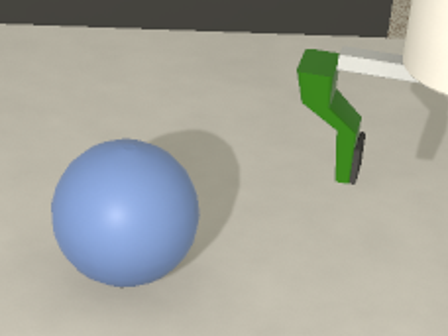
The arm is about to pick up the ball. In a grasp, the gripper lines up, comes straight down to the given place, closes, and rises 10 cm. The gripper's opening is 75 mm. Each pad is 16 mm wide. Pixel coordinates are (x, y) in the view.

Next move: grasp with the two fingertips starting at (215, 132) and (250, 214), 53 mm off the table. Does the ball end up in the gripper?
No.
